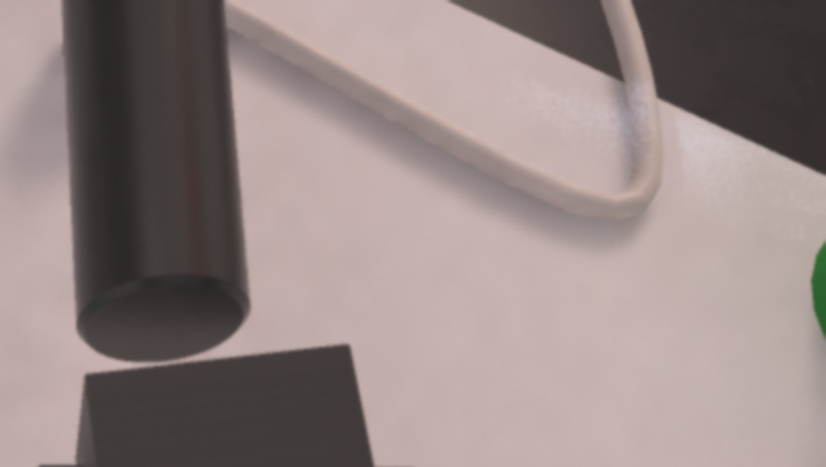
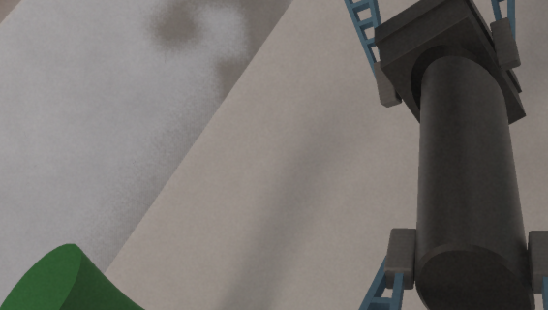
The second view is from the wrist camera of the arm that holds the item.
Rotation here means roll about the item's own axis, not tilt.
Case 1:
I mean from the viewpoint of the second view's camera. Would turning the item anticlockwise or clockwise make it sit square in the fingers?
Clockwise
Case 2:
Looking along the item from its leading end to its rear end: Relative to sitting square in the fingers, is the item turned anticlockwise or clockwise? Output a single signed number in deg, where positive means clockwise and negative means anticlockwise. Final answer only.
30
